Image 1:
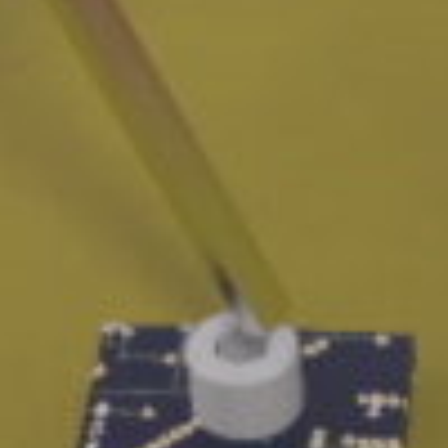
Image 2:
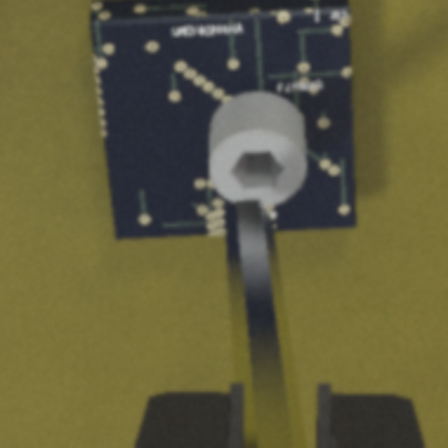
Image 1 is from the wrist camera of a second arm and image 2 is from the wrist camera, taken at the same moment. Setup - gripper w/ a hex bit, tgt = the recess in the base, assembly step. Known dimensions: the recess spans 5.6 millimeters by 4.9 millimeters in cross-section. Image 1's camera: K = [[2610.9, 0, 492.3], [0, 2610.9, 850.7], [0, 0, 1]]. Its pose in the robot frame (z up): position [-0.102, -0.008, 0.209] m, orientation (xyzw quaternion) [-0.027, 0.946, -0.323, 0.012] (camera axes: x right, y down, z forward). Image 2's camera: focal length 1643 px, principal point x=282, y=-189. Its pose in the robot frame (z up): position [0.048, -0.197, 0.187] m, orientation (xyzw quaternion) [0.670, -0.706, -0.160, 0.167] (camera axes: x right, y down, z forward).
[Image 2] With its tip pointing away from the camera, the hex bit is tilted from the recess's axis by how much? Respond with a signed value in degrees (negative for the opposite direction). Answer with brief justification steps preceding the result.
If it were straight, the hex bit would be seen about 41° from end-on
It's seen about 18° from end-on
Its tail end leans 41 - 18 = 23° toward the camera, so its tip points away from the camera
So: 23
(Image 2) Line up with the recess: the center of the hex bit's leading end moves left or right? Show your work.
Tip at x=248, y=219, recess at x=257, y=171
Gap along the axis ≈ 4.0 mm
Pushed straight in, it lands at x=248, y=194
Its miss has a component of 9.8 px left
Scale that way ≈ 9.24 px/mm
Offset = 9.8 / 9.24 = 1.1 mm
So: Right
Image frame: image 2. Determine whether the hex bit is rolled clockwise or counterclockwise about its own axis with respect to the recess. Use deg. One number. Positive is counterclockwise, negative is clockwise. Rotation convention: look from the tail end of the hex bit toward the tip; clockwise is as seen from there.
-3
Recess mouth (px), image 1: x=241, y=344
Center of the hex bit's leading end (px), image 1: x=270, y=320
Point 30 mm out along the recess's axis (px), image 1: x=212, y=70
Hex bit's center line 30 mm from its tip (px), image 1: x=109, y=48
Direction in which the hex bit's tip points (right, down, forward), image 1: [0.39, 0.62, 0.68]
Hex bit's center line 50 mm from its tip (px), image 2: x=270, y=423
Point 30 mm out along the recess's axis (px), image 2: x=260, y=382
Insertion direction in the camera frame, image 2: [-0.02, -0.45, 0.89]
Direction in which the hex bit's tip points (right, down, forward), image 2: [-0.05, -0.06, 1.00]
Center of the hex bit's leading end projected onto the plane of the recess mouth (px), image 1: x=273, y=354
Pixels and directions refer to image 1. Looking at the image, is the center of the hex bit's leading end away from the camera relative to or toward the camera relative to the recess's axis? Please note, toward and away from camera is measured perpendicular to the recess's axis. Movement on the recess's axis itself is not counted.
Toward
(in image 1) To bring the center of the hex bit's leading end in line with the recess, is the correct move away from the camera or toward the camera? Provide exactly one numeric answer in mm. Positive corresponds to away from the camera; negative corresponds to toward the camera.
1.8
